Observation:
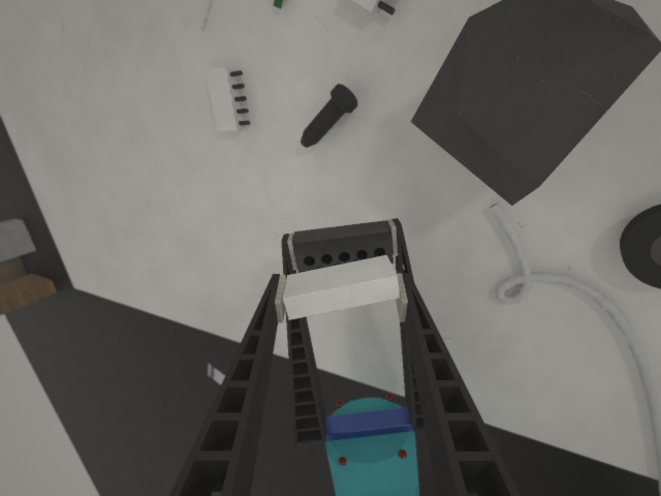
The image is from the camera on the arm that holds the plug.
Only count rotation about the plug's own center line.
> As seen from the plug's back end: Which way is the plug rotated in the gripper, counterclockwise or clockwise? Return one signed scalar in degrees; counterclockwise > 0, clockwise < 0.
11

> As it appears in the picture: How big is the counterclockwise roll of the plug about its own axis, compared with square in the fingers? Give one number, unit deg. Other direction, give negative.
11
